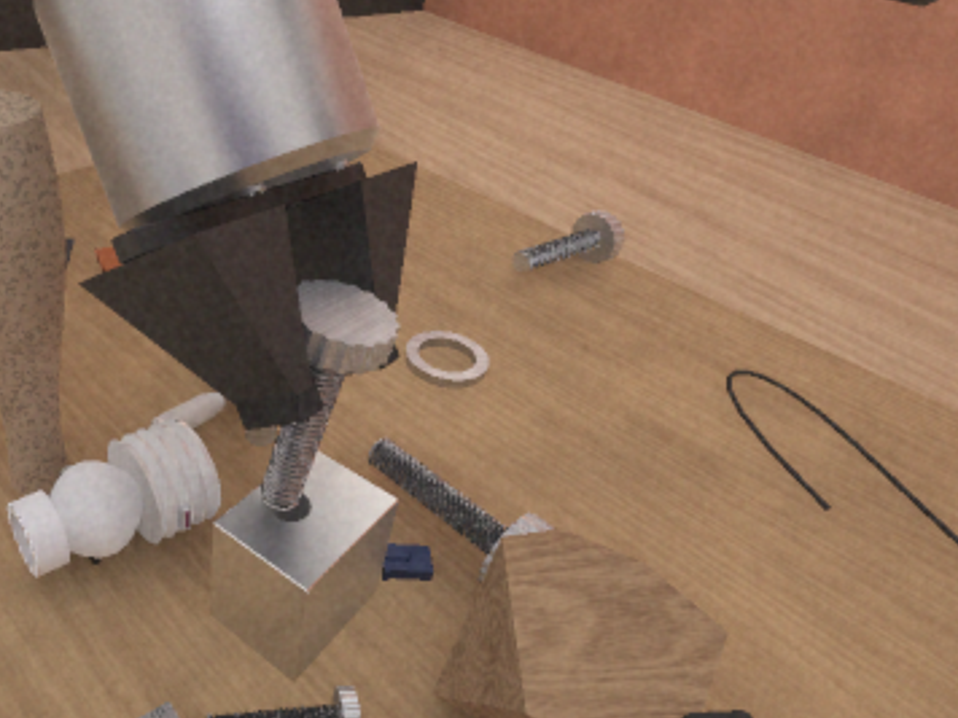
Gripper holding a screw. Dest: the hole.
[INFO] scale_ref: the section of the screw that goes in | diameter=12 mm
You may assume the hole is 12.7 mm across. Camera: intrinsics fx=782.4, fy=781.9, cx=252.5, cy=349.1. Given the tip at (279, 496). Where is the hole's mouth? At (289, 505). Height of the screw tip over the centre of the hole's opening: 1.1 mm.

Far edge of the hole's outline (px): (291, 489)
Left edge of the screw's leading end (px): (260, 491)
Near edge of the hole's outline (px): (288, 521)
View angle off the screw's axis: 46°
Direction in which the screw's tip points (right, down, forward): [-0.22, 0.79, 0.57]
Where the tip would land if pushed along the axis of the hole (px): (279, 498)
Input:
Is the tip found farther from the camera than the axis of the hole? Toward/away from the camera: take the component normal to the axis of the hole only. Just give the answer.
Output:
Yes
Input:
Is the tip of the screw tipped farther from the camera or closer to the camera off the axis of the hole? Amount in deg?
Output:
Closer, 2°
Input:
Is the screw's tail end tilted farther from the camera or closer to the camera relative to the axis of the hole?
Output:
Farther
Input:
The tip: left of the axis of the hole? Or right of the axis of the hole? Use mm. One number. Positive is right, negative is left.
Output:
-3.3
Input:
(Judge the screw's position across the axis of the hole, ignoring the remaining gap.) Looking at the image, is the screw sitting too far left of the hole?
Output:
Yes
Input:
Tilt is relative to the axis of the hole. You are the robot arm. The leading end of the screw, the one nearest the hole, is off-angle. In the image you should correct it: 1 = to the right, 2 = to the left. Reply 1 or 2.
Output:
1
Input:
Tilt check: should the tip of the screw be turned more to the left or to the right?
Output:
right
